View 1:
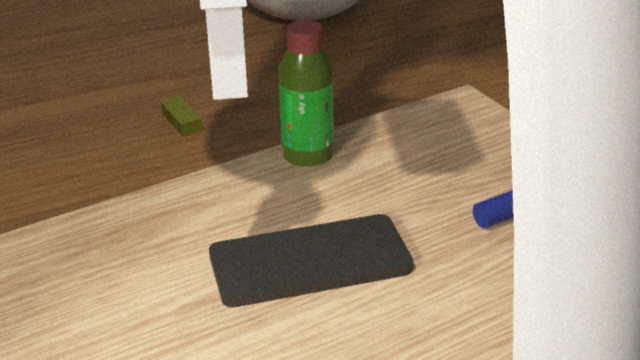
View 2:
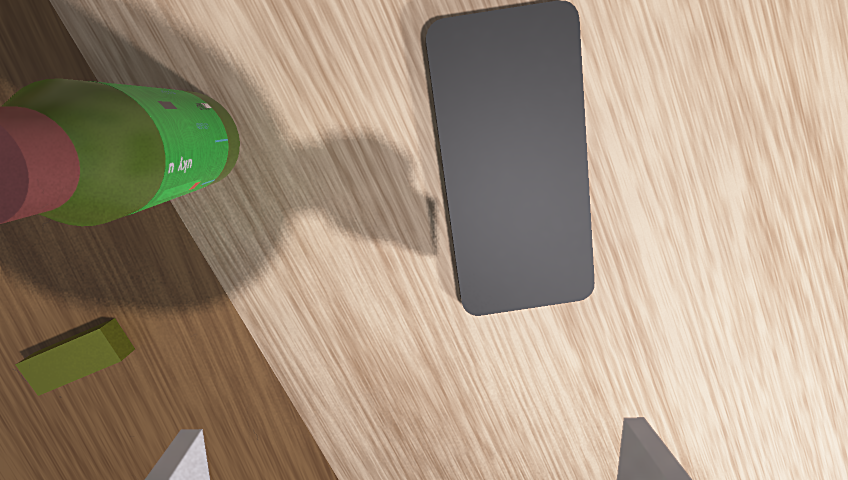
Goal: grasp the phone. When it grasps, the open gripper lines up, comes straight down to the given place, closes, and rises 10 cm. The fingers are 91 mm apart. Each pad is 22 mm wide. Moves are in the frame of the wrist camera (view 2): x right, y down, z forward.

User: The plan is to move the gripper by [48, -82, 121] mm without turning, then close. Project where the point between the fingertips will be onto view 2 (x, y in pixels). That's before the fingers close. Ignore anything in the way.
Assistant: [520, 172]

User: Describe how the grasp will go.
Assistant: It's held firmly, and lifts cleanly.
